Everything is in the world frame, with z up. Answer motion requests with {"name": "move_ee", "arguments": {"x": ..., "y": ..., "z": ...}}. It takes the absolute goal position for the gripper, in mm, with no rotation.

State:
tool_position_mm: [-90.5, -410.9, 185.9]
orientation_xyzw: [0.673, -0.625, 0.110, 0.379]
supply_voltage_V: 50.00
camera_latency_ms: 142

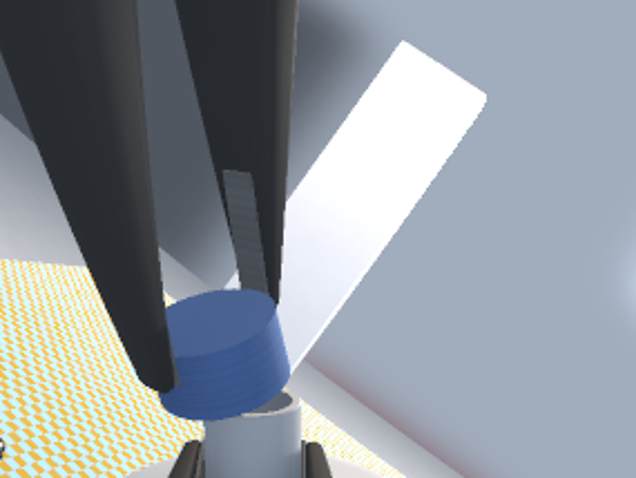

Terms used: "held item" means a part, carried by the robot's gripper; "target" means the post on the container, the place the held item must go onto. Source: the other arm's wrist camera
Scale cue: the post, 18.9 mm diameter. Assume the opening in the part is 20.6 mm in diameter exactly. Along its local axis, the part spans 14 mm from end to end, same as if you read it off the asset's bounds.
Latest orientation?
[0.673, -0.625, 0.110, 0.379]
